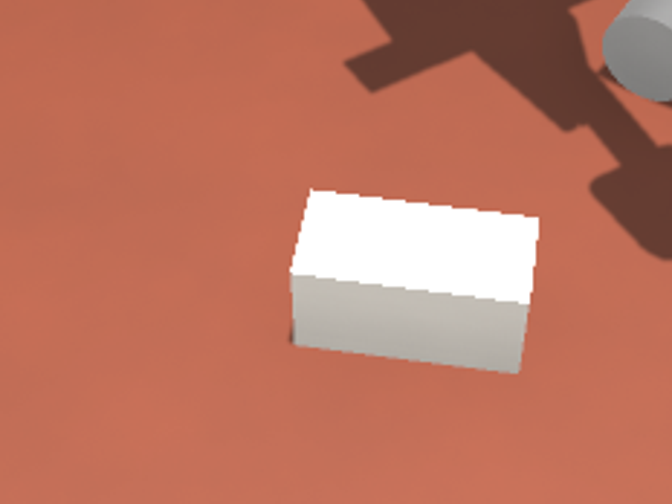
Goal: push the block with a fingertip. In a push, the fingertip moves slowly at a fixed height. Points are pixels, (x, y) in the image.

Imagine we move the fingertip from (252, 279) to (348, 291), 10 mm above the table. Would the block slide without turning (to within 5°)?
Yes
